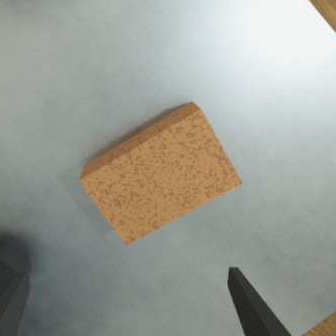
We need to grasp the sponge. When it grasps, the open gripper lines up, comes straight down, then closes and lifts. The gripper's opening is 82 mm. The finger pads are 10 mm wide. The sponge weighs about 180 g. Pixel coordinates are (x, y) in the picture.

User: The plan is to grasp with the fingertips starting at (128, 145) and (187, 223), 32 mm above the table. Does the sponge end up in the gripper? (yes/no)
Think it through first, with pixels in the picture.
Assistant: Way in: clear.
Between the pads: nothing. They close 3 mm short of it.
Answer: no
